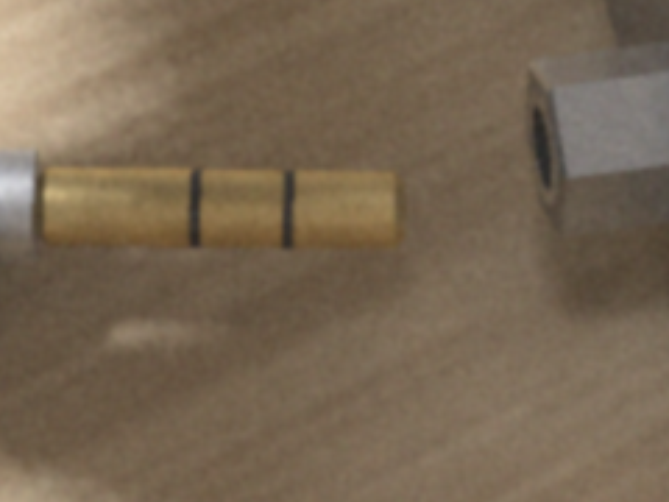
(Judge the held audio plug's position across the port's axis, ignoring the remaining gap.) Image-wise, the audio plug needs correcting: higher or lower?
Higher

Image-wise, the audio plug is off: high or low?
Low

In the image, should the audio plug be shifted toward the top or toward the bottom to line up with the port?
Toward the top

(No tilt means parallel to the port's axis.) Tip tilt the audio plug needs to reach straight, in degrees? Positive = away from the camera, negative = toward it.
+7.0°

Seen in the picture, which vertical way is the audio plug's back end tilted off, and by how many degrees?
Up, 8.4°

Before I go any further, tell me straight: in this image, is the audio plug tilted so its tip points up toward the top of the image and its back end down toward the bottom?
No

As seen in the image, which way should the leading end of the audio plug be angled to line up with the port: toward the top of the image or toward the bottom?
top

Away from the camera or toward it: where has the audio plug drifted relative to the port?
Away from it
